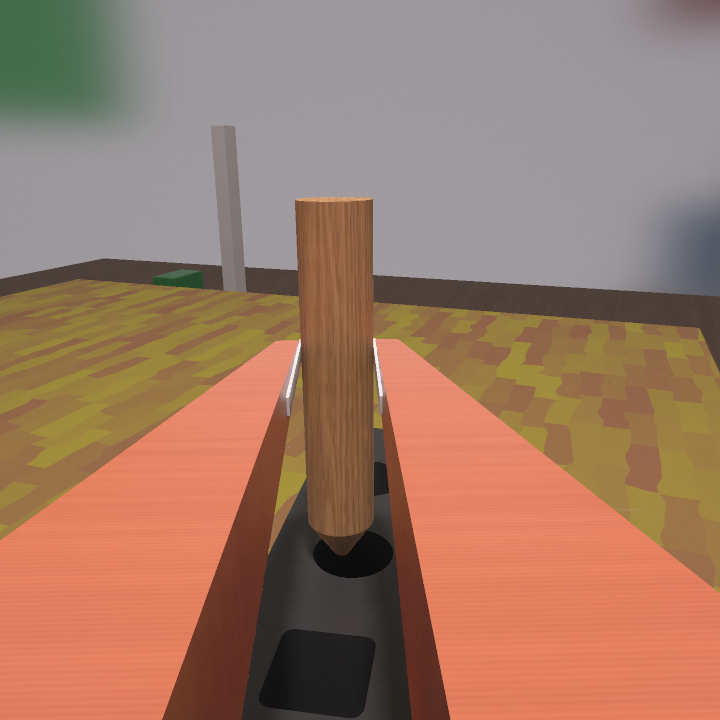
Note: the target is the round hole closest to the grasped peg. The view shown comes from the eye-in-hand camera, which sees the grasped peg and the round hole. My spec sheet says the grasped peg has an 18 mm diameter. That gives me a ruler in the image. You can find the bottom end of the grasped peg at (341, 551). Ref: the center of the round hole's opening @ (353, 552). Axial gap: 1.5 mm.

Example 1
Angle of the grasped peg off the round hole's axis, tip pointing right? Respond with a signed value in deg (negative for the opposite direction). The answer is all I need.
0

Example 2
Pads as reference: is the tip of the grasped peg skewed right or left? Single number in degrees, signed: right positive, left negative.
0

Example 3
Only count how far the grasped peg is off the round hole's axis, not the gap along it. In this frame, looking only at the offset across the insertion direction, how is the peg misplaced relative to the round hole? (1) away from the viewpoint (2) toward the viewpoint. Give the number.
2

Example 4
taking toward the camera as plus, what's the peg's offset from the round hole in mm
+1.6 mm

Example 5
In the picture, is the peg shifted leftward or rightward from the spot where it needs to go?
It's shifted leftward.

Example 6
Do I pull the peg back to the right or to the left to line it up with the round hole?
right

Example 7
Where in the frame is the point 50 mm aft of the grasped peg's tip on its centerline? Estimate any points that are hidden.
(338, 381)

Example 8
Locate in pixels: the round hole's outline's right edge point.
(393, 551)

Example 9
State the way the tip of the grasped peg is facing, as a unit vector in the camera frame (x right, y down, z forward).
[0.01, 0.95, 0.31]

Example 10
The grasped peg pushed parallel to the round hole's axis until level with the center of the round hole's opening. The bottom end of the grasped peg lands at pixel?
(341, 555)

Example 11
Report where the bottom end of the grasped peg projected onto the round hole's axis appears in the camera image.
(353, 547)

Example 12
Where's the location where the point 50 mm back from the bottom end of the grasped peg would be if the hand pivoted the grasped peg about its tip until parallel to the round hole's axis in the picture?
(338, 381)
